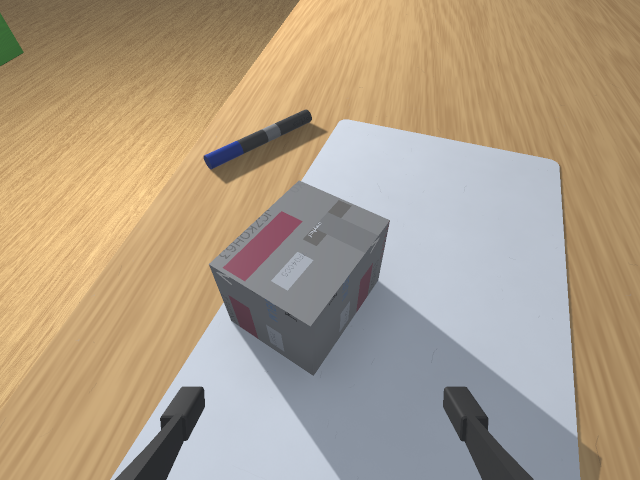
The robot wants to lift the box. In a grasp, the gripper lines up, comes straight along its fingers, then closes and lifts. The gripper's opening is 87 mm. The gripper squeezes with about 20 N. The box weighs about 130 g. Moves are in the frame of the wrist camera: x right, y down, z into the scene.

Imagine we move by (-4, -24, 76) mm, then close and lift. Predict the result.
It slips out as the fingers close.

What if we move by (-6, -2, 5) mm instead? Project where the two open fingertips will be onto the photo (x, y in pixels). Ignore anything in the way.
(193, 387) and (422, 387)

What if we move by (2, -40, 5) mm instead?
(215, 287) and (444, 286)

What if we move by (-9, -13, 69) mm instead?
(228, 319) and (385, 319)

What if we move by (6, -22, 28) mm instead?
(239, 320) and (435, 319)

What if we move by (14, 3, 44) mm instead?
(261, 364) and (440, 364)

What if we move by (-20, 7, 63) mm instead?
(205, 359) and (366, 359)

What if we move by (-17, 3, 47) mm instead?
(200, 362) and (376, 362)

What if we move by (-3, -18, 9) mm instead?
(205, 340) and (428, 340)
